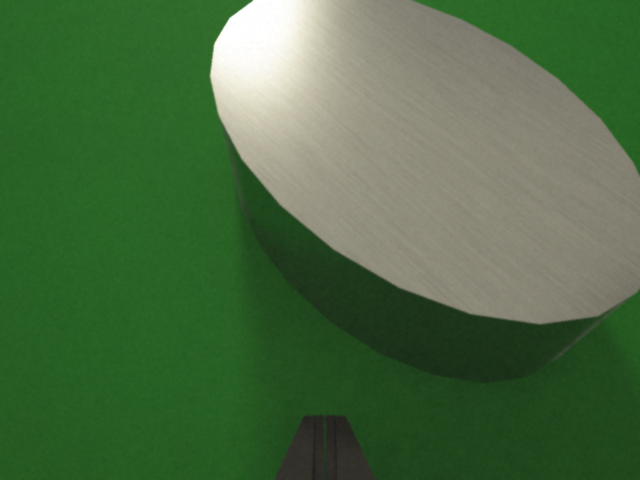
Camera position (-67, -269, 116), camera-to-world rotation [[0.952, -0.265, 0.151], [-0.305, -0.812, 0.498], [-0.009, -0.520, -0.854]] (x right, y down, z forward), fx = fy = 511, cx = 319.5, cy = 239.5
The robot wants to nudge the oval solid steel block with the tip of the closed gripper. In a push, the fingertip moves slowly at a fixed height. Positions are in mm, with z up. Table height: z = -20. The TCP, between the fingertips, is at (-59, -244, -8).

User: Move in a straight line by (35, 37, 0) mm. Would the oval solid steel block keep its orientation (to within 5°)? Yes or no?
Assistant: No

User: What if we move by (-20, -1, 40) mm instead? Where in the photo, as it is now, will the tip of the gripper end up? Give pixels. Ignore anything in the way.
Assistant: (204, 412)

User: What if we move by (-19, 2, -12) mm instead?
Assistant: (249, 449)

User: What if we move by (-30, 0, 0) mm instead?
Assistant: (198, 463)

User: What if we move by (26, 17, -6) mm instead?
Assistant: (396, 331)
